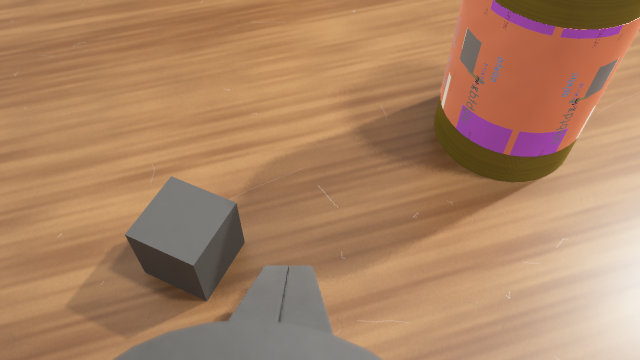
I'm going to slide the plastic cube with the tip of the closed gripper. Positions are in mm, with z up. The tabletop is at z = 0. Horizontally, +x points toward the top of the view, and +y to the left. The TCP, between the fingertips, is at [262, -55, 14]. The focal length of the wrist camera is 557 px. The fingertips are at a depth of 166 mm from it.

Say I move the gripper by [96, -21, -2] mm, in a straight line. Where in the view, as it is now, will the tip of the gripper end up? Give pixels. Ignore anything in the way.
[349, 61]

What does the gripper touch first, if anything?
Nothing
